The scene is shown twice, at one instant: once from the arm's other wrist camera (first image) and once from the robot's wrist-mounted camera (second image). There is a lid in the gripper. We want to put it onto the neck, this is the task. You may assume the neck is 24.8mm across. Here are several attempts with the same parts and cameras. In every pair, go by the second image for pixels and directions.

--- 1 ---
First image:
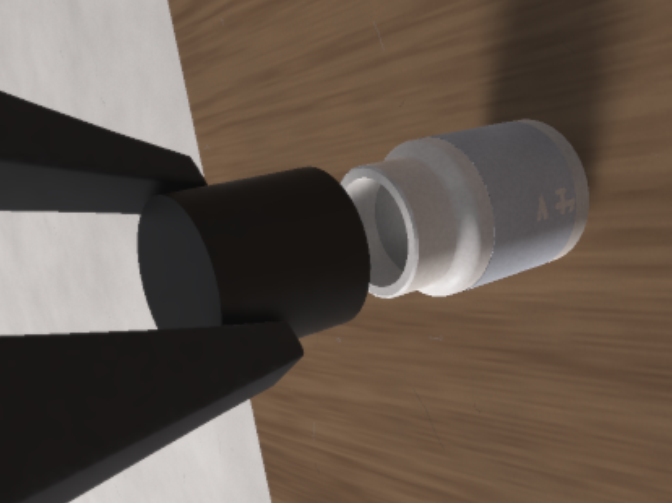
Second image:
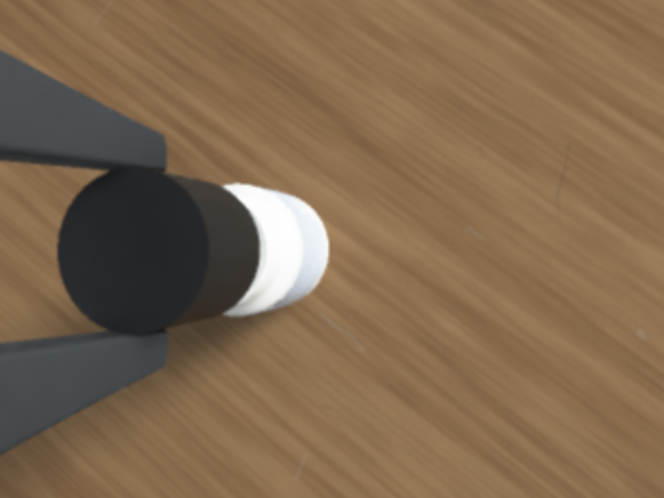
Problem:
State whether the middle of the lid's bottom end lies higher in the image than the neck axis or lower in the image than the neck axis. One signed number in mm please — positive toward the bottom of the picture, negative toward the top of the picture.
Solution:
0.0
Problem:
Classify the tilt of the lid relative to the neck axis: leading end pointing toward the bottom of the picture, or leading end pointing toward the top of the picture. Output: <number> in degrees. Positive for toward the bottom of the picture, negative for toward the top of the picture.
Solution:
0
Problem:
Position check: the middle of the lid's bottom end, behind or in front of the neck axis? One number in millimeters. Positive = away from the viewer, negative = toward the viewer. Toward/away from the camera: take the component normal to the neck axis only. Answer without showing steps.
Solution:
0.0
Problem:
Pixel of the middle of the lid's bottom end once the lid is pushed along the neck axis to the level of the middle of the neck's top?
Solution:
(214, 250)

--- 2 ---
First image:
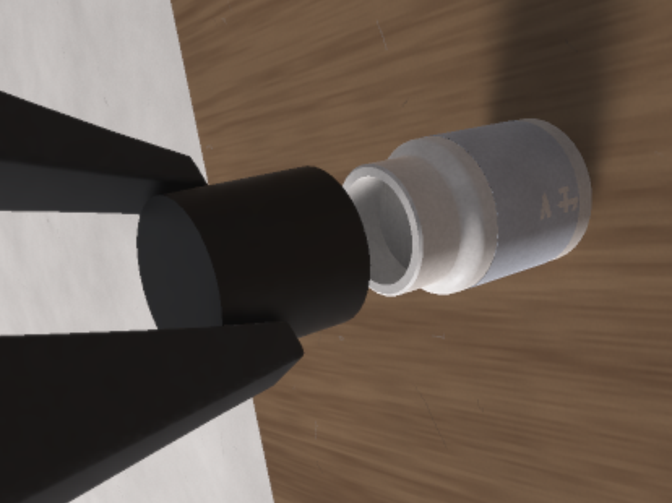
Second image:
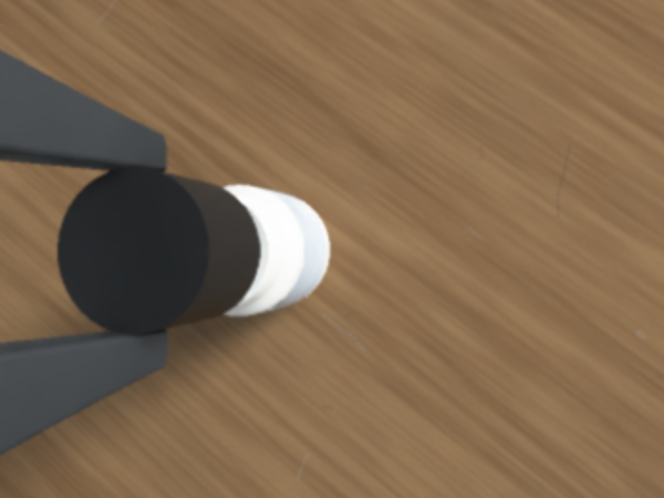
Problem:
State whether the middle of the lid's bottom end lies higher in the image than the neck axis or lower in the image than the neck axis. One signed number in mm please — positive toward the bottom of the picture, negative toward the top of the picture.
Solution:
0.0
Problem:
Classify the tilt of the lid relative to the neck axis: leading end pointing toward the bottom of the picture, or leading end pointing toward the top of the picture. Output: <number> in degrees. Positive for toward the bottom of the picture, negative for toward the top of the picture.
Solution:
0
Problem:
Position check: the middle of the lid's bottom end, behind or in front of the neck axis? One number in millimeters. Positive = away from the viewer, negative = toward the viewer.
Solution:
0.1
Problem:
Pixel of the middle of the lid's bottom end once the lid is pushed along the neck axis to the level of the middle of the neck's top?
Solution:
(216, 250)

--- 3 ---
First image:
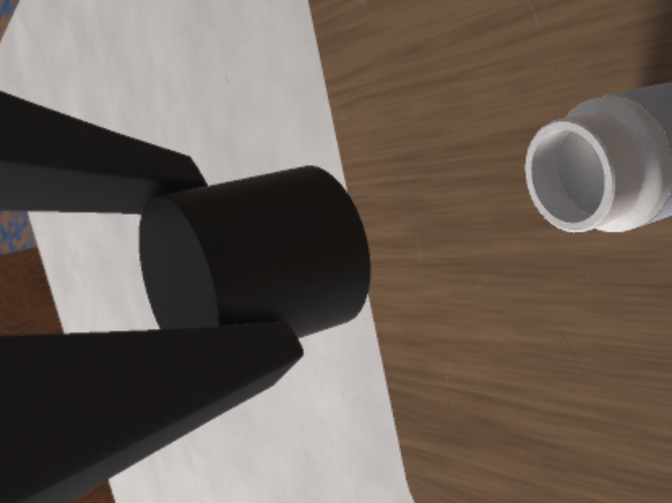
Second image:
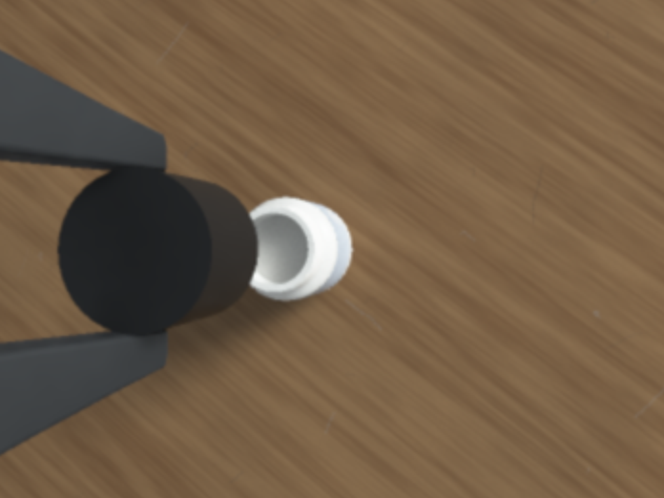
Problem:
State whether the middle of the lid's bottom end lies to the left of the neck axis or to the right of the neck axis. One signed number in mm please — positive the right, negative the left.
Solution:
0.0
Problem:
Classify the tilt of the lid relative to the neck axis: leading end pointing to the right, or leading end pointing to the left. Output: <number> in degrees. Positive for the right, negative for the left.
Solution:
0
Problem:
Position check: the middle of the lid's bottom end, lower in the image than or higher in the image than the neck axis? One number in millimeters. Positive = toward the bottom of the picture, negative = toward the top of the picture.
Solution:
0.0
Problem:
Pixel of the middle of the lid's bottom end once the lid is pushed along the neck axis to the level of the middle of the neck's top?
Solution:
(273, 249)
